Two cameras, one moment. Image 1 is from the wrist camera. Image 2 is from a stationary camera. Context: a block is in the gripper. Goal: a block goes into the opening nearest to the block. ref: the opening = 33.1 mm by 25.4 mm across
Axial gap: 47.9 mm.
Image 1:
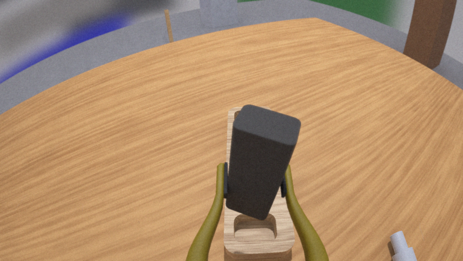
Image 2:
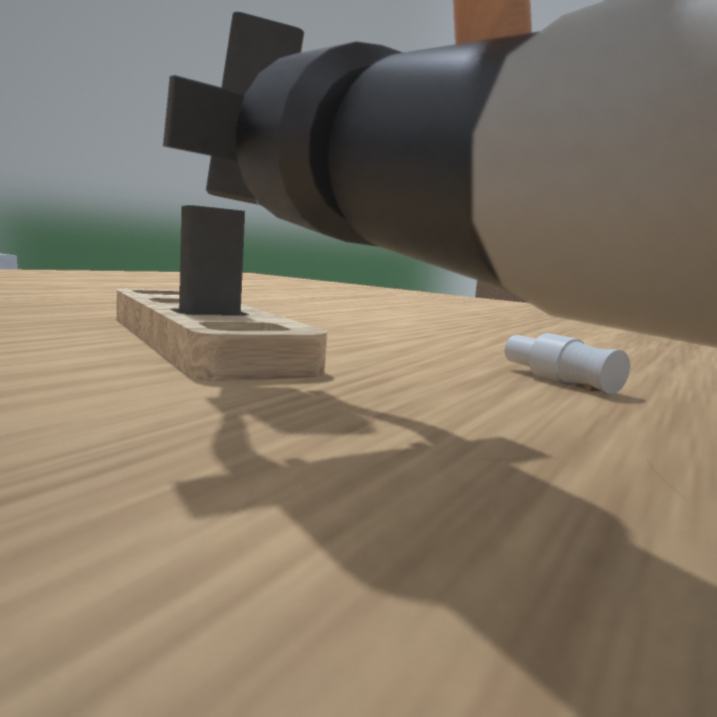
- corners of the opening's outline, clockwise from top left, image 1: [233, 214], [274, 212], [277, 241], [233, 243]
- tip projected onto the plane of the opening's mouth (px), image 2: [236, 327]
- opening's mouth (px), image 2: [244, 326]
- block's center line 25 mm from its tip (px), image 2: [252, 129]
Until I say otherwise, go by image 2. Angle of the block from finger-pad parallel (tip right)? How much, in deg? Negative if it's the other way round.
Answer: -4
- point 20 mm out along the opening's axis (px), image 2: [247, 275]
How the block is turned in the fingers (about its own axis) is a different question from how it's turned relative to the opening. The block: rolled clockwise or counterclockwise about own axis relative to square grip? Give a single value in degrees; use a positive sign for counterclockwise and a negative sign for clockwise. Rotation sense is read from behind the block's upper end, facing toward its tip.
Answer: -21
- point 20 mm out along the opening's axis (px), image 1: [256, 216]
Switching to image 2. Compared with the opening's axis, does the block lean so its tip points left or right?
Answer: left
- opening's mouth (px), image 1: [255, 227]
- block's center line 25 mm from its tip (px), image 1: [255, 177]
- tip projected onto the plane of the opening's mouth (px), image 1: [248, 233]
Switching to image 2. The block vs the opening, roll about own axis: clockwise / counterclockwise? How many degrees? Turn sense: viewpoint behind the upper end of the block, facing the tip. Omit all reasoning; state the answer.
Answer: 21° clockwise
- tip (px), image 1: [249, 202]
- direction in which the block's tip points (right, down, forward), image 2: [-0.18, 0.98, 0.11]
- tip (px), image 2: [241, 199]
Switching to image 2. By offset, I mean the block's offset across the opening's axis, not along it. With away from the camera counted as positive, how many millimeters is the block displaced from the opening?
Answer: -5.9 mm
